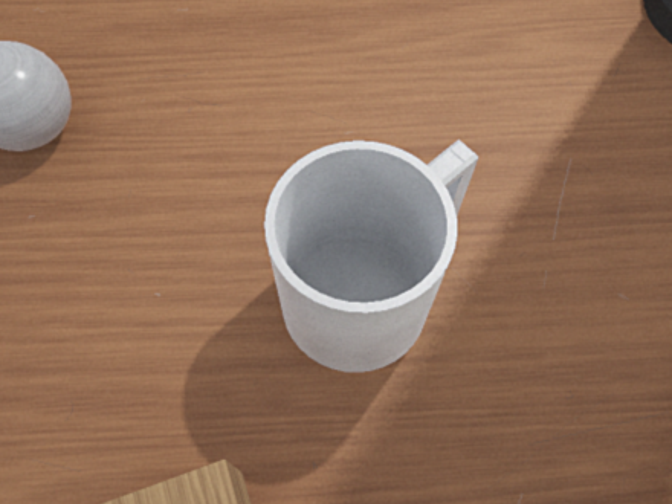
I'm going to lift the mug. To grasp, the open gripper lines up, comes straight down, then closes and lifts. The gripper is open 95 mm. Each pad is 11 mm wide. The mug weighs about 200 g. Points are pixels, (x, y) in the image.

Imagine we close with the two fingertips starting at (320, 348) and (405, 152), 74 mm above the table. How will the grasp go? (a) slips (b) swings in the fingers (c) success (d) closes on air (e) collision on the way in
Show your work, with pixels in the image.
Way in: clear.
The fingers overlap it by 14 mm from their tips.
Width at the pads: 73 mm
Once gripped, the pads press on it head-on.
Weight: about 200 g
Center of mass: (366, 263), 5 mm horizontally from the middle of where it's gripped
The pads can hold that.
Answer: c
